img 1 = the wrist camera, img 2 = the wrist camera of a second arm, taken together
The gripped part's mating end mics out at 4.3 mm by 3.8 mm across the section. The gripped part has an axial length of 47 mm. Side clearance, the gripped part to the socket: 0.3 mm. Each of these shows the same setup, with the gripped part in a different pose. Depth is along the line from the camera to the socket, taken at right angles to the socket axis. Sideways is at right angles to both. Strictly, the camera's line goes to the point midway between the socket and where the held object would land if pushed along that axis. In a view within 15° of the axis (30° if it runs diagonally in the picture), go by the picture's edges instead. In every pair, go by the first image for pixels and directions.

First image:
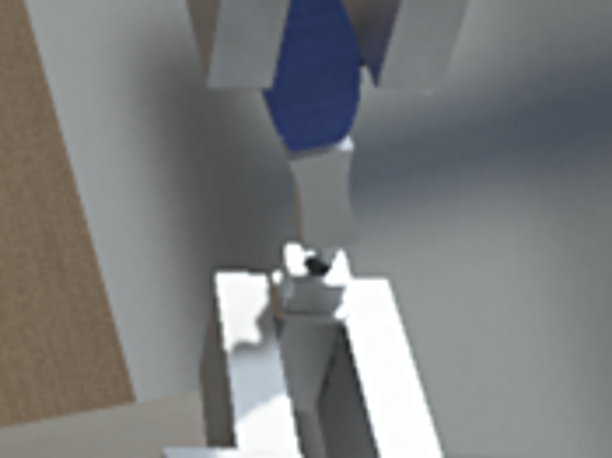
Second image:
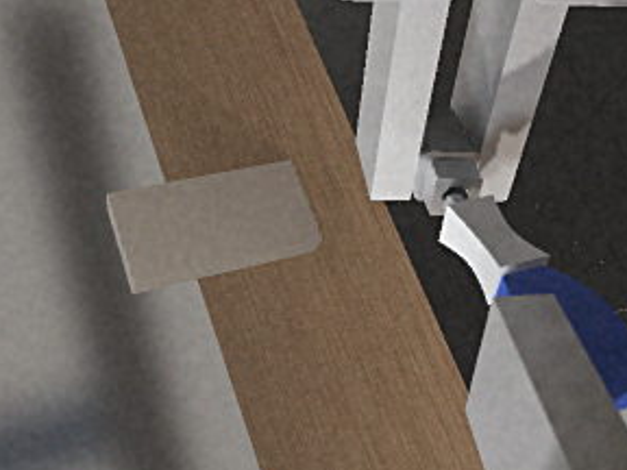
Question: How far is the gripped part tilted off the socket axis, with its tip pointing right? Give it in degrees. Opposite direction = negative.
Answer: 16.8

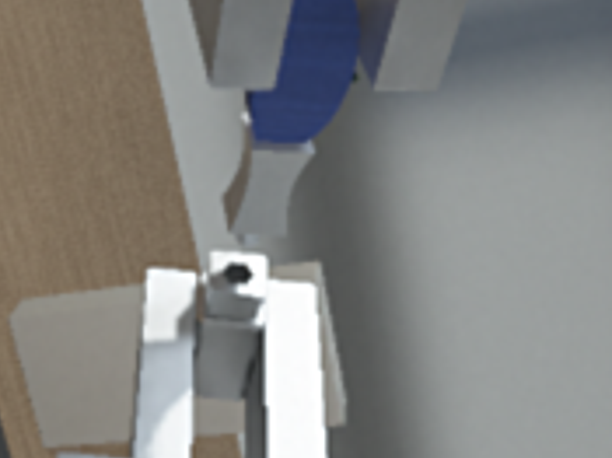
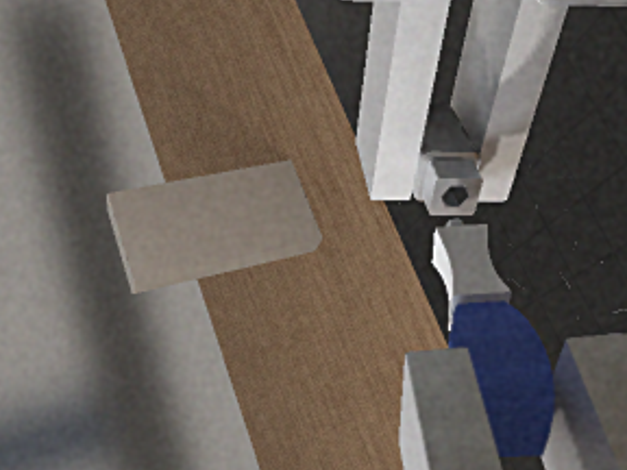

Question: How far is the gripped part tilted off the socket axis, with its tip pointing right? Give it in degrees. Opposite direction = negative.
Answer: -1.8

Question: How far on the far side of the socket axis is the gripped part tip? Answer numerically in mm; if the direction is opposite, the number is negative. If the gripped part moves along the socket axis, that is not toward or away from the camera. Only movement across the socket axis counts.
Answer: 3
